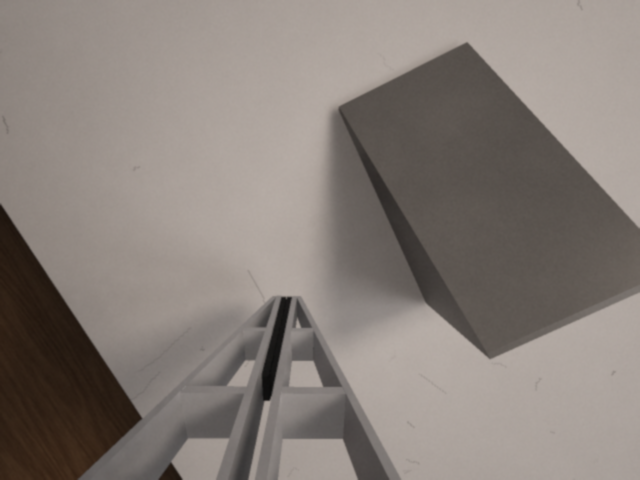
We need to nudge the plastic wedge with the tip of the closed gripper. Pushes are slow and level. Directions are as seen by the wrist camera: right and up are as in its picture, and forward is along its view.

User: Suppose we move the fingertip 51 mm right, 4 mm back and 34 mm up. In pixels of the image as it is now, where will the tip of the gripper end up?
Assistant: (436, 205)

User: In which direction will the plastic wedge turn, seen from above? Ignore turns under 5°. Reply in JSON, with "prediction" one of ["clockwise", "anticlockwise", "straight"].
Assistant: {"prediction": "clockwise"}

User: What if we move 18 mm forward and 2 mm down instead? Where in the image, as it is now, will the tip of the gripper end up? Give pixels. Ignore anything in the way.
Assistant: (292, 300)

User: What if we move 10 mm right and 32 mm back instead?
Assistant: (314, 339)

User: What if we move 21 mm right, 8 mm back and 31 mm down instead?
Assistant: (349, 408)

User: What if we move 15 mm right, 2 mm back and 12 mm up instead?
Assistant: (331, 271)

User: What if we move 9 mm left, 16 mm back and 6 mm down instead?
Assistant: (247, 341)
